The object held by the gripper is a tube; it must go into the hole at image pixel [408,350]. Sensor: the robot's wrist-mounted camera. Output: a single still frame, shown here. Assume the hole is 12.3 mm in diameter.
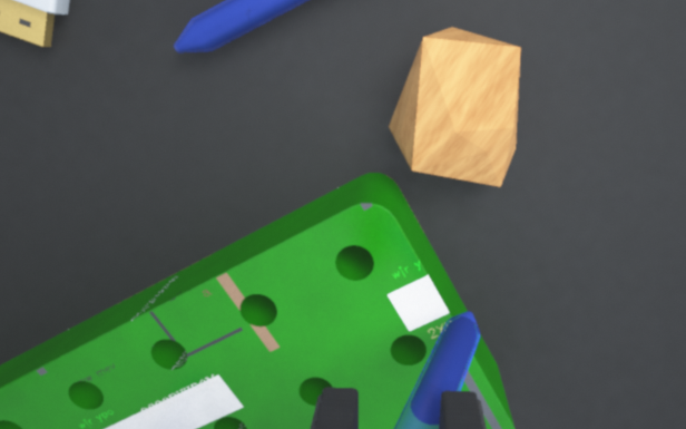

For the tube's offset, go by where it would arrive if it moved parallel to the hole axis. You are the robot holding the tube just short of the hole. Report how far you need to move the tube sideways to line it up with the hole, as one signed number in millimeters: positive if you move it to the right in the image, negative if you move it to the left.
-21 mm

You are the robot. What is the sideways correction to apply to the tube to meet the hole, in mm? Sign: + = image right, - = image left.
-21 mm

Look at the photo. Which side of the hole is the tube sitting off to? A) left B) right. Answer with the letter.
B

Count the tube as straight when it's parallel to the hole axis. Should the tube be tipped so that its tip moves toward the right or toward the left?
Its tip should move toward the left.

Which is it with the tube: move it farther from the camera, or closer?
Move it farther from the camera, 14 mm.
